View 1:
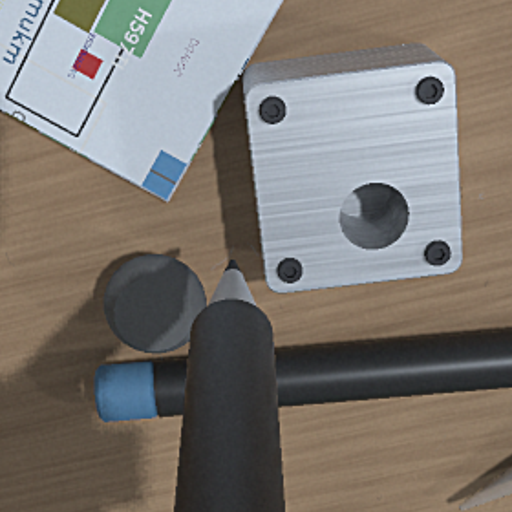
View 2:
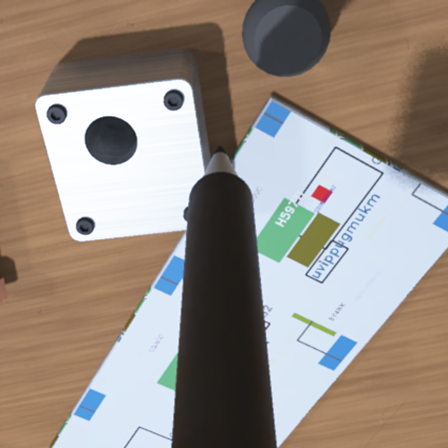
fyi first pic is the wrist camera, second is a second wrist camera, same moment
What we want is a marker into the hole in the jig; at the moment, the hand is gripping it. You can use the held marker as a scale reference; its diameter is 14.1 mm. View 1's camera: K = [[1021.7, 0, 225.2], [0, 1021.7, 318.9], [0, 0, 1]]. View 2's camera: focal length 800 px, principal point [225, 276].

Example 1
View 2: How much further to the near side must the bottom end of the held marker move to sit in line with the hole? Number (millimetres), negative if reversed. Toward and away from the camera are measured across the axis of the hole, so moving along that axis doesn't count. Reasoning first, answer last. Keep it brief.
View 2: leading end at [220, 148], hole at [111, 140]
View 1: leading end at [232, 262], hole at [374, 216]
Let g be the gap along the axis, d the offset away from view 2's camera, and s the offset to the right in view 2
s ≈ 28.5 mm
In view 2 it looks -6.5 mm out along the axis: 0.42 g + 0.9 d - 0.14 s = -6.5
In view 1 it looks -3.5 mm out along the axis: 0.32 g - 0.76 d - 0.57 s = -3.5
Solving: g = 15.7 mm, d = -10.1 mm
Final answer: -10.1

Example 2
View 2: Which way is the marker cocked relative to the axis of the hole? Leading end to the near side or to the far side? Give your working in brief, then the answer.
Leading end at [220, 148]
50 mm back along its center line: [221, 238]
If it were straight, that would be at [218, 250]
The difference has a component of 12.2 px to the near side
At about 4.29 px/mm, that's 12.2 / 4.29 = 2.8 mm
Its tail end leans asin(2.8 / 50) = 3° that way, so its leading end points to the far side
Final answer: Far side

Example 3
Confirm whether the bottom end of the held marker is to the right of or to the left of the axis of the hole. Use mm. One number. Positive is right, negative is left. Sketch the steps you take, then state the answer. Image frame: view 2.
Leading end at [220, 148], hole at [111, 140]
Gap along the axis ≈ 15.6 mm
Pushed straight in, it lands at [220, 124]
Its miss has a component of 105.5 px right
Scale that way ≈ 3.7 px/mm
Offset = 105.5 / 3.7 = 28.5 mm
Final answer: 28.5

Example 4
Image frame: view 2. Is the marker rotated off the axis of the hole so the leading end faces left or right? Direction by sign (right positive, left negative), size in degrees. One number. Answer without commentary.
0
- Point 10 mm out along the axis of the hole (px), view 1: [380, 231]
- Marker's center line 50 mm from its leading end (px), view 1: [231, 388]
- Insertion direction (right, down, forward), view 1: [0.00, -0.39, 0.92]
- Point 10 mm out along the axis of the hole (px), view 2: [106, 156]
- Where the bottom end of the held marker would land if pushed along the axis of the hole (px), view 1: [232, 238]

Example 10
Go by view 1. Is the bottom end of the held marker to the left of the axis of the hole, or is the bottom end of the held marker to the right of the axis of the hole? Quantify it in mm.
Left, 30.2 mm

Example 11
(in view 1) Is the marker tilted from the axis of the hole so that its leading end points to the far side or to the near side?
Near side

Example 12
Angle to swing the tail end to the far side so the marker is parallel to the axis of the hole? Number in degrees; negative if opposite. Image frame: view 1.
-3
